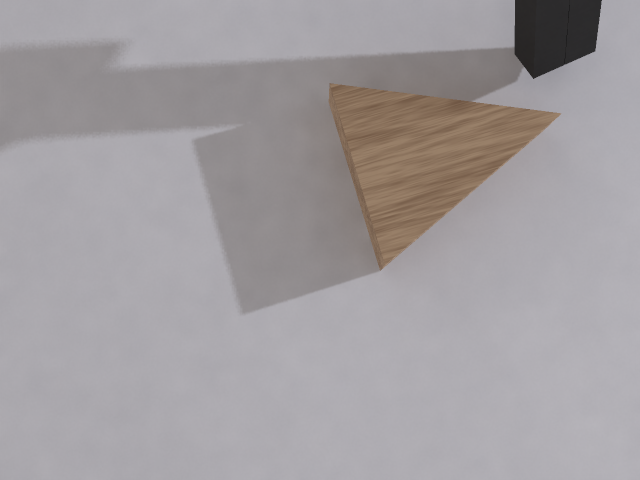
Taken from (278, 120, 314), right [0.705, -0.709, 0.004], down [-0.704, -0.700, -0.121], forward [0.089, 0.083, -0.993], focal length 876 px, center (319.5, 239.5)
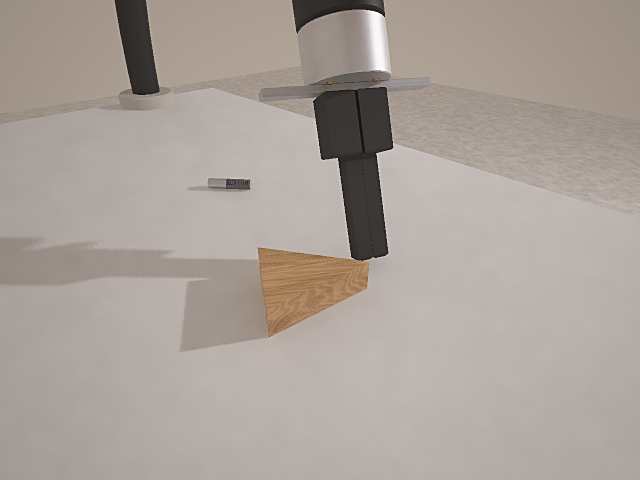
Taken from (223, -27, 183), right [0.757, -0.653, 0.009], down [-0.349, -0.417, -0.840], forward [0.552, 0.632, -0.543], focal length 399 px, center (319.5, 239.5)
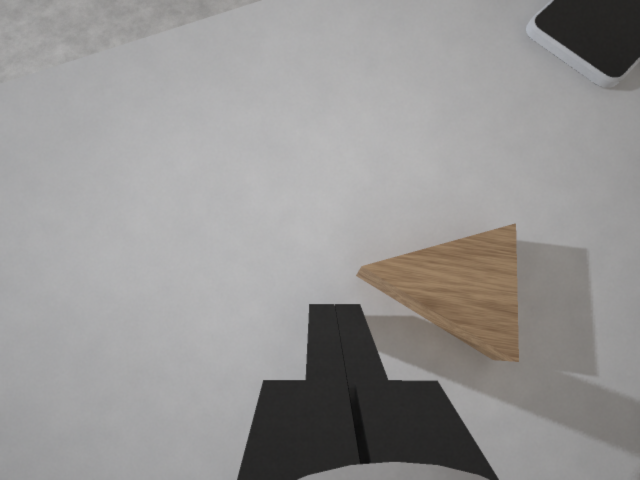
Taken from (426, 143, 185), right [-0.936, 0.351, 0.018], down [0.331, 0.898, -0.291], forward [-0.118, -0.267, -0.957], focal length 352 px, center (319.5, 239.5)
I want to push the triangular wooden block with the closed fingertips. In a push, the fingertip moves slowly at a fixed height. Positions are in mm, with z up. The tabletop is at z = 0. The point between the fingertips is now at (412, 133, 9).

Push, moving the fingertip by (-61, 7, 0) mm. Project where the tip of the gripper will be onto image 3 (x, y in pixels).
(452, 286)

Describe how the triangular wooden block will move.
It slides, and turns clockwise by about 15° (seen from above).

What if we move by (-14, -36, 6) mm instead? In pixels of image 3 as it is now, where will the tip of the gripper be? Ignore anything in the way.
(335, 236)
